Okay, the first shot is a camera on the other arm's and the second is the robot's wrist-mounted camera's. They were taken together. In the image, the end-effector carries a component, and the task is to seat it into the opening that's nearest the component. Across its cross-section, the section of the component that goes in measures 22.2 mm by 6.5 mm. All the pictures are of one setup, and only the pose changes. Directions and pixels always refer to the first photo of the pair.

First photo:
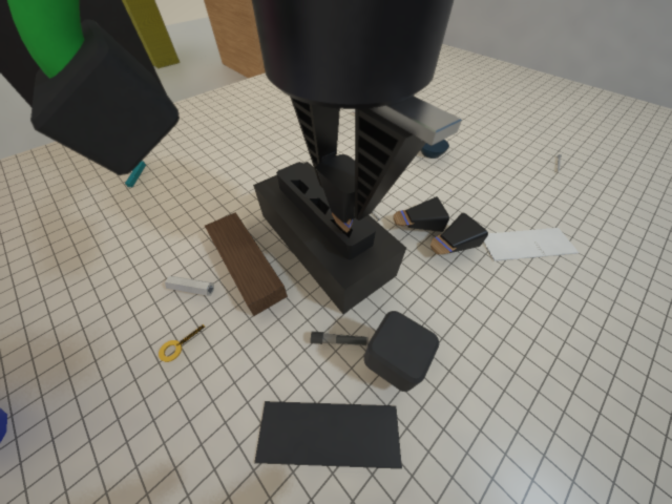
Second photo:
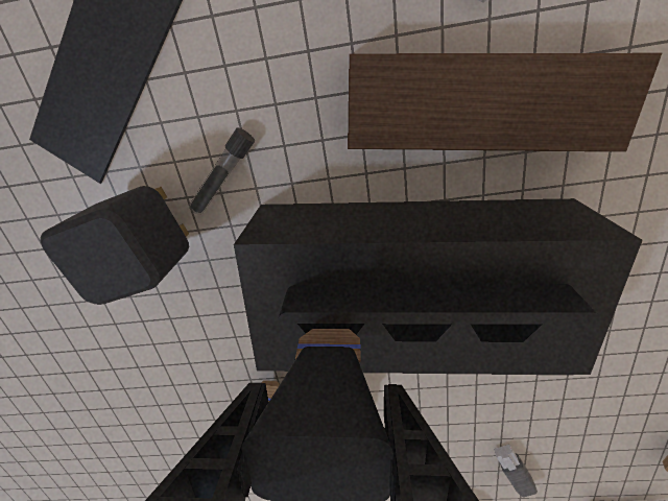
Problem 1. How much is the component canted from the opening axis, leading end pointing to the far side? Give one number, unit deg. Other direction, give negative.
0
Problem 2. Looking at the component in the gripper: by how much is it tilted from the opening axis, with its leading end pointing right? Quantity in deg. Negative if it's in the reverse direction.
0
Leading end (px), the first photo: (343,226)

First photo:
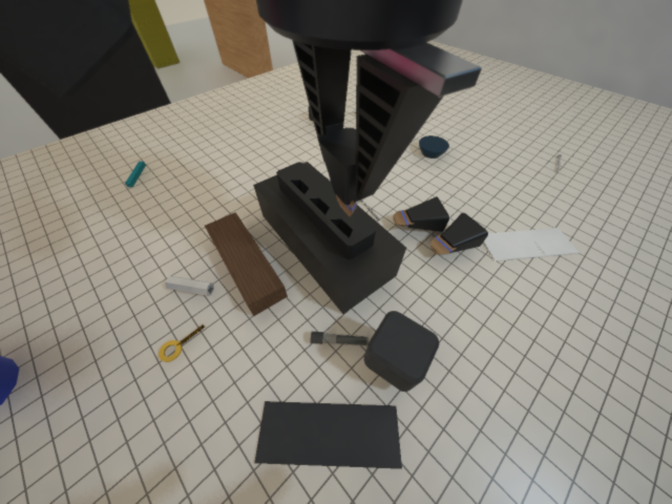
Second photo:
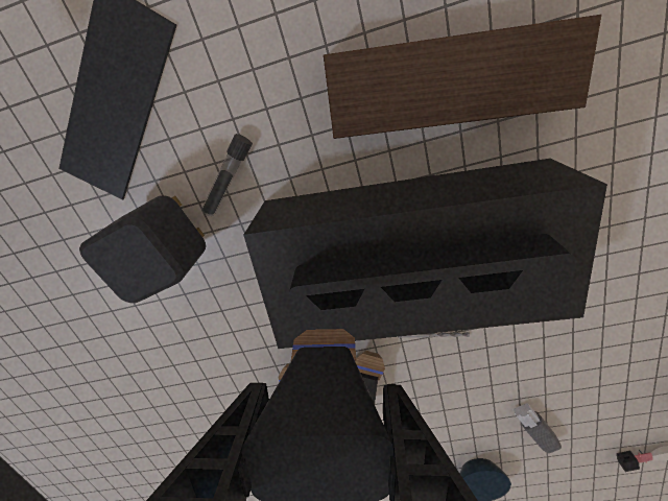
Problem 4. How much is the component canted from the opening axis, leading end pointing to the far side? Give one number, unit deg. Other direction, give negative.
-1
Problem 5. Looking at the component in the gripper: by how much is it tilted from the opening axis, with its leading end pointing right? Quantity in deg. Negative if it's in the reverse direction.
1
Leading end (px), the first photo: (347,210)
